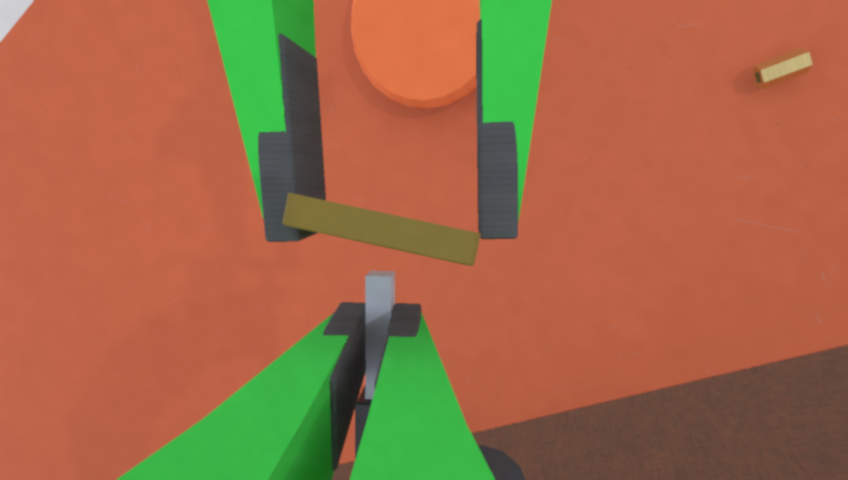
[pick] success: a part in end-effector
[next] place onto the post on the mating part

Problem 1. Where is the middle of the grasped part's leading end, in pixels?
(391, 243)
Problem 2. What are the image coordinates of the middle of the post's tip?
(380, 273)
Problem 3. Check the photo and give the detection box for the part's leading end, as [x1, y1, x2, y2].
[278, 224, 474, 267]
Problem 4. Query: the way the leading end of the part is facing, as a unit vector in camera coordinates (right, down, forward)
[-0.21, 0.98, 0.03]
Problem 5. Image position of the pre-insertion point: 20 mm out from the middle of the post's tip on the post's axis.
(381, 199)
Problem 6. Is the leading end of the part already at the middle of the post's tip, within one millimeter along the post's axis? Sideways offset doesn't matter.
no
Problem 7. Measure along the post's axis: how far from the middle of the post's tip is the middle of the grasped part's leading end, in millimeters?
11.1 mm
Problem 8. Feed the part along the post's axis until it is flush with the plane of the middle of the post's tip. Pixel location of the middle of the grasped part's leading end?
(391, 290)
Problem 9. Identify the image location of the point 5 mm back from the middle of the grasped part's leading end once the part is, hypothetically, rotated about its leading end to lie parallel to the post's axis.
(392, 220)
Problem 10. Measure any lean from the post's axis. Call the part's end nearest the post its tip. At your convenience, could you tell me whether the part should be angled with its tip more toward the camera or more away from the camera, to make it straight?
Away
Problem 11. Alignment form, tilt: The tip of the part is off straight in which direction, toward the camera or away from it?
The tip is off straight by 5° toward the camera.
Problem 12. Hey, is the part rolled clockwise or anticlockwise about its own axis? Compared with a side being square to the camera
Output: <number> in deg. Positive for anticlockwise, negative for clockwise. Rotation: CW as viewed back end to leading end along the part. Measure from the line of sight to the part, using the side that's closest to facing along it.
-10
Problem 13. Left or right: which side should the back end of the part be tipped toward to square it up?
Left
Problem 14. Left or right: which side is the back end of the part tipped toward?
Right
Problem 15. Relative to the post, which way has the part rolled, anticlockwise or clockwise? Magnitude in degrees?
1° clockwise
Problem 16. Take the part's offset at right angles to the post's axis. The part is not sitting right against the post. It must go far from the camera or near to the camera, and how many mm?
Far from the camera, by 18.7 mm.
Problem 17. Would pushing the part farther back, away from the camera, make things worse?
No
